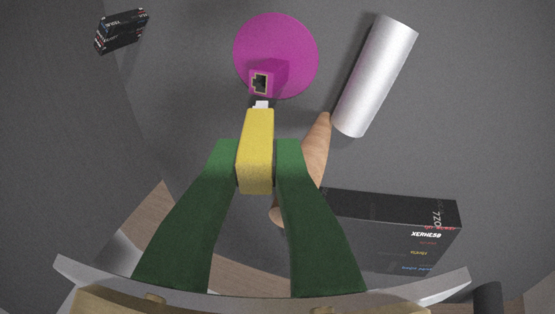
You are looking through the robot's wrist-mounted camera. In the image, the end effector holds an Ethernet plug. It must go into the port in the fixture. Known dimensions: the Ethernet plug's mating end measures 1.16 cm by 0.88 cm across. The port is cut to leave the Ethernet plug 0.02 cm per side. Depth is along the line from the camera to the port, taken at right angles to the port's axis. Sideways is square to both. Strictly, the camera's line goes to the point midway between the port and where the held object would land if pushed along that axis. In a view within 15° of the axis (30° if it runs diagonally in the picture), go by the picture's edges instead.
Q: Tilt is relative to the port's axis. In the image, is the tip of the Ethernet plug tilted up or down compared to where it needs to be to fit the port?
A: up
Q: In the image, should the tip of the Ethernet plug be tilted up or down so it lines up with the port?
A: down
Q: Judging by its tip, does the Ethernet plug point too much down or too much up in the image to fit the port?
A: up
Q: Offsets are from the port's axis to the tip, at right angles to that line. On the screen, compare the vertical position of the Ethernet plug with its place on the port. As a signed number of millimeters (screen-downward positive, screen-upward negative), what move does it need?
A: -12.3 mm
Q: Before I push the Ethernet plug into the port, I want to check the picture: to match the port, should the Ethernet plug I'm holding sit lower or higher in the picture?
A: higher
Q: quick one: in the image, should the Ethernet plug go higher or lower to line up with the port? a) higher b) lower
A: a
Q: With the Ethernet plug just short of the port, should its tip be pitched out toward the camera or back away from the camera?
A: Out toward the camera
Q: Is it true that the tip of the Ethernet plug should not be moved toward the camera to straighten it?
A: No
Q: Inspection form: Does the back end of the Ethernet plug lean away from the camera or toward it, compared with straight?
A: The back end leans 14° toward the camera.
